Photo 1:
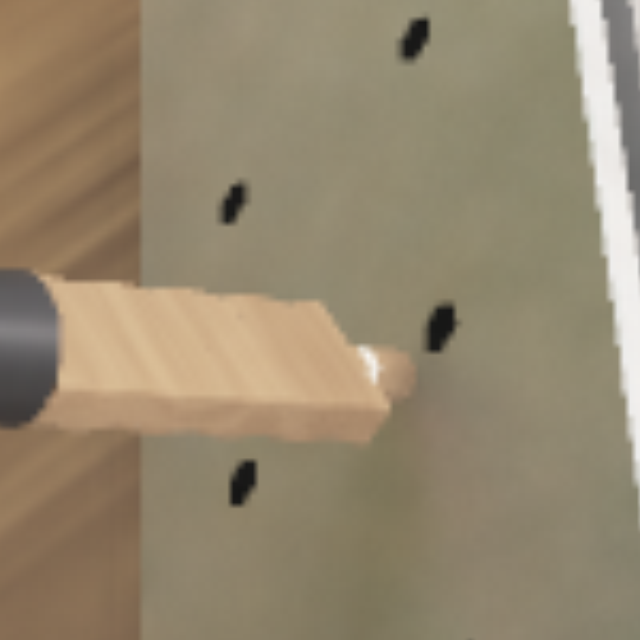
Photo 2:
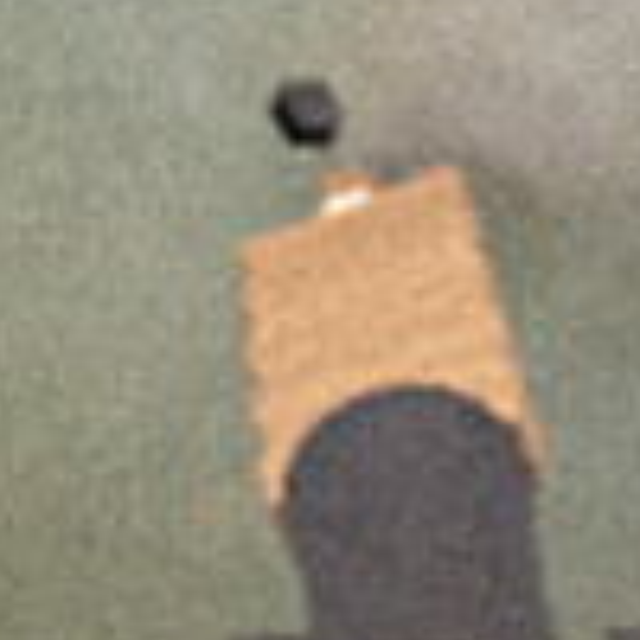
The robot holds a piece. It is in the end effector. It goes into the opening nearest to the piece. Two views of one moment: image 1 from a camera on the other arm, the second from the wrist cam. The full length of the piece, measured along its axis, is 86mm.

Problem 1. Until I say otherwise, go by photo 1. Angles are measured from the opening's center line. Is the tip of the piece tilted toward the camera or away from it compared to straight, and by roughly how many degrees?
Away from the camera, 13°
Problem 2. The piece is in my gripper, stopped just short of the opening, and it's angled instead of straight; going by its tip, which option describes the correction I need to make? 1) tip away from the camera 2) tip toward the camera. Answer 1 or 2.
2
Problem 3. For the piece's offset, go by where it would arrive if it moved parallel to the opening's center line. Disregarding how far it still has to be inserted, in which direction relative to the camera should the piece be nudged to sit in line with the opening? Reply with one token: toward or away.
toward
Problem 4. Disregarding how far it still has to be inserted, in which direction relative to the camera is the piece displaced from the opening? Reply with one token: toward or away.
away
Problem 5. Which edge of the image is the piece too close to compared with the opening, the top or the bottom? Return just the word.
bottom
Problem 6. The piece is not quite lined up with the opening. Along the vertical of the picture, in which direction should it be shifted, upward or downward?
Upward
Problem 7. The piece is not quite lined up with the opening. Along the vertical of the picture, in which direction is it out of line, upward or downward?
Downward
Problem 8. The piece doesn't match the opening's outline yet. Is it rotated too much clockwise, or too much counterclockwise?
It's rotated too much counterclockwise.
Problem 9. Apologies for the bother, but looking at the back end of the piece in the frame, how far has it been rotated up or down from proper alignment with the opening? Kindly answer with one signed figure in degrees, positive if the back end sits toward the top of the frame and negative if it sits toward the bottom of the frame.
-12°
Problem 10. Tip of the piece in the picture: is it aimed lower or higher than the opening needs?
higher
